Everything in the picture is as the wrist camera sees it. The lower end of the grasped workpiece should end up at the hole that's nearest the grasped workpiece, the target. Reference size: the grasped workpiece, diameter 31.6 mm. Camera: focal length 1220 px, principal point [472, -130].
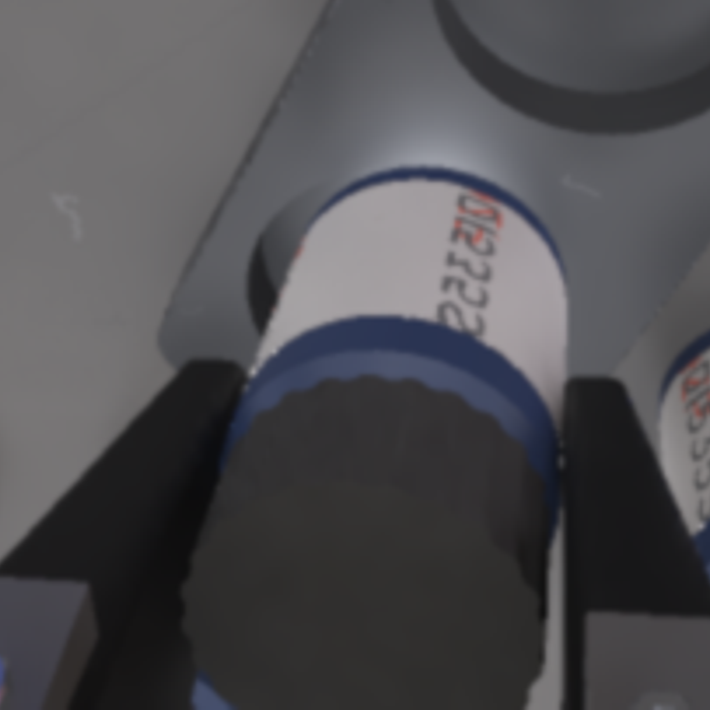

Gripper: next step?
Swing the grasped workpiece's rear end 2.1 deg to the right and 5.1 deg away from the viewer, pivoting on its leading end. Shift the grasped workpiece 2.8 mm to the left and 6.9 mm away from the viewer. Then slide it straight in.
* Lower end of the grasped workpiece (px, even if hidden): [432, 274]
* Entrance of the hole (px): [404, 301]
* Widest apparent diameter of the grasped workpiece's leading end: 234 px
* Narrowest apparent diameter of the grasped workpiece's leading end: 198 px
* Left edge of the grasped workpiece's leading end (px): [317, 254]
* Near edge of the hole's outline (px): [424, 171]
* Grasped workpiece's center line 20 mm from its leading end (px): [408, 394]
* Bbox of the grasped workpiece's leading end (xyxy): [317, 172, 548, 372]
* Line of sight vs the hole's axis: 42.6 deg
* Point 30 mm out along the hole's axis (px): [369, 516]
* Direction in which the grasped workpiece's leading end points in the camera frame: [0.09, -0.30, 0.95]
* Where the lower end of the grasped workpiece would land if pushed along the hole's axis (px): [434, 260]
